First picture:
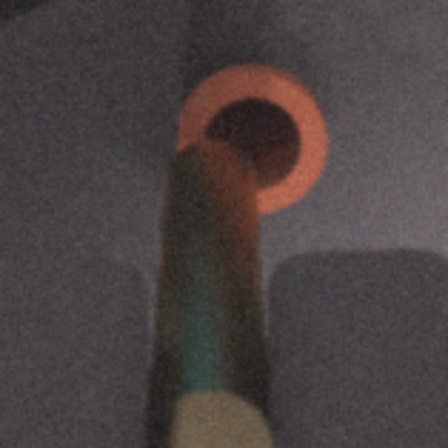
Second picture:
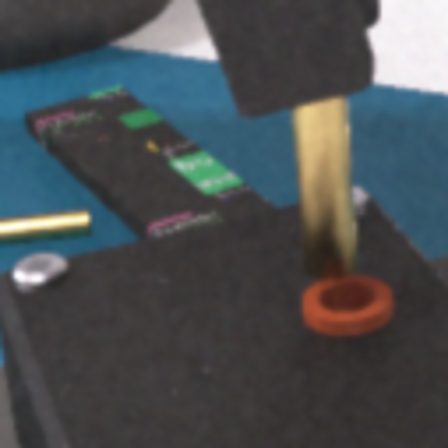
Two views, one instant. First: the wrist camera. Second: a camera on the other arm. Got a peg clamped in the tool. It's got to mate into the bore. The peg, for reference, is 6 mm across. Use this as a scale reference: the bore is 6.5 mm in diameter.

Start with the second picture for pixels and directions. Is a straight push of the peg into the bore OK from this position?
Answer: No. Move the peg 1.5 mm right and 2.9 mm toward the camera. Then push it straight in.
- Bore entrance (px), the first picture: (252, 144)
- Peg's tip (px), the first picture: (210, 182)
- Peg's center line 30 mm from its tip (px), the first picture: (208, 406)
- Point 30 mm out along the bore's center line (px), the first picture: (263, 351)
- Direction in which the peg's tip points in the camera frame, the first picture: [-0.05, -0.28, 0.96]
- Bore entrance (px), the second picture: (347, 297)
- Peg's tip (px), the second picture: (331, 267)
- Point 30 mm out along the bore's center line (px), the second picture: (328, 43)
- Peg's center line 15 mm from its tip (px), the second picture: (321, 145)
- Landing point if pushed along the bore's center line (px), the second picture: (333, 285)
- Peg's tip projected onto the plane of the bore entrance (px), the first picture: (211, 170)
